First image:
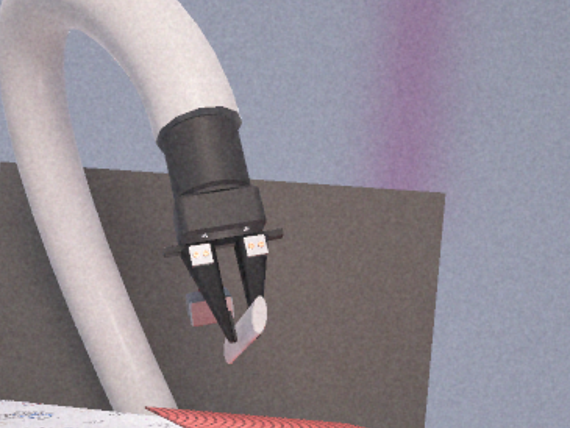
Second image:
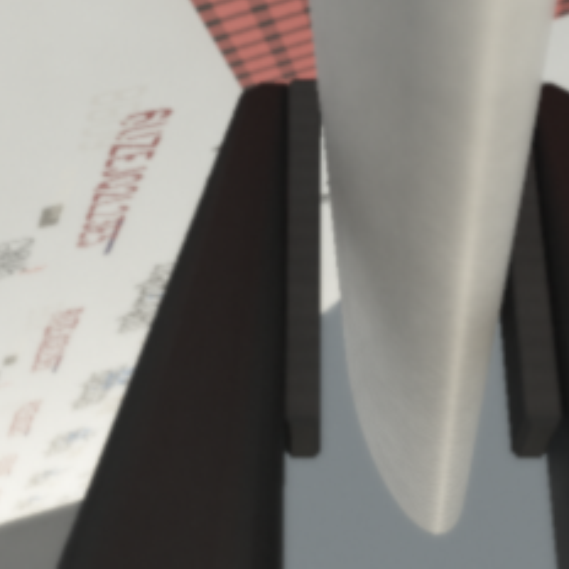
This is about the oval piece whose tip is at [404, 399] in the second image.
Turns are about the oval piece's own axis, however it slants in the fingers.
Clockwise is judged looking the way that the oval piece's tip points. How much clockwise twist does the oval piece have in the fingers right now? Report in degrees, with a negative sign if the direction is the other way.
-15

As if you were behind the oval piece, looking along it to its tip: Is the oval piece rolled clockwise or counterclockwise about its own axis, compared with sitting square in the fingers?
Counterclockwise

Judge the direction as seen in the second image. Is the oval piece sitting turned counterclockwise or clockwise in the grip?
Counterclockwise

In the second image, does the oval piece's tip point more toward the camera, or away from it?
Away
